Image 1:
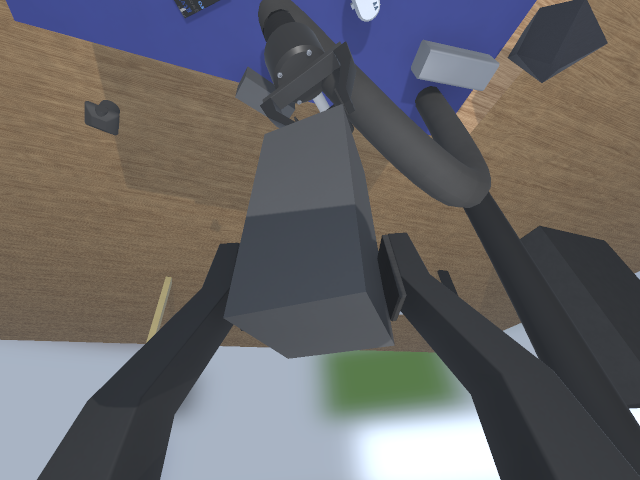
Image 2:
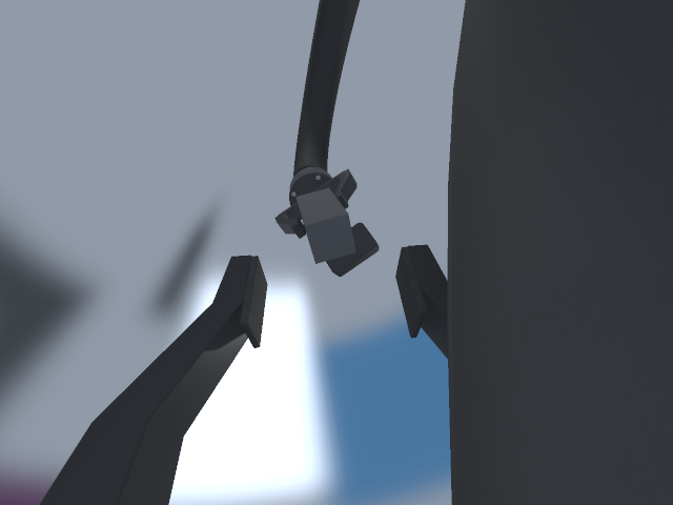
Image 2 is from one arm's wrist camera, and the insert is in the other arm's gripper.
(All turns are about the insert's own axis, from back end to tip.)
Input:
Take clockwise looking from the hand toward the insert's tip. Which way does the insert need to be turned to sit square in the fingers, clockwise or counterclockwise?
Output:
clockwise

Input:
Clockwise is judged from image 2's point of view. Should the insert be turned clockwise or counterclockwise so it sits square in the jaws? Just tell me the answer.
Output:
counterclockwise

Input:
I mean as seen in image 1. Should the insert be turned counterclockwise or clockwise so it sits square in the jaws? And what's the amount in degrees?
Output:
20° clockwise
